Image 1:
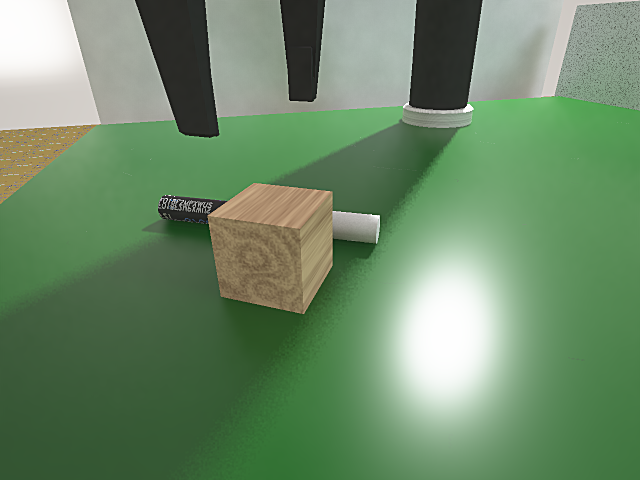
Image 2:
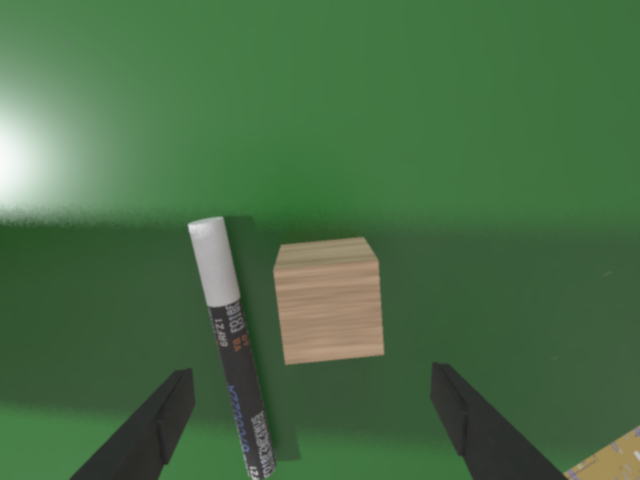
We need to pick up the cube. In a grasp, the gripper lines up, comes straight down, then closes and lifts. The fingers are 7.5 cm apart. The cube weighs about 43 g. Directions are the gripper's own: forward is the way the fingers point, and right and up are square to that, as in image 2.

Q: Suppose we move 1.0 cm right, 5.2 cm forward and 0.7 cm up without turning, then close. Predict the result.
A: It's held firmly, and lifts cleanly.

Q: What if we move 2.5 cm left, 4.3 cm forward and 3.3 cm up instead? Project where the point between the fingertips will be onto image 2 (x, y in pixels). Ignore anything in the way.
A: (250, 248)

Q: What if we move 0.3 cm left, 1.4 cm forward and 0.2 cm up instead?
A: (305, 355)

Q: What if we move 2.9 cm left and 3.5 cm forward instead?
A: (242, 333)
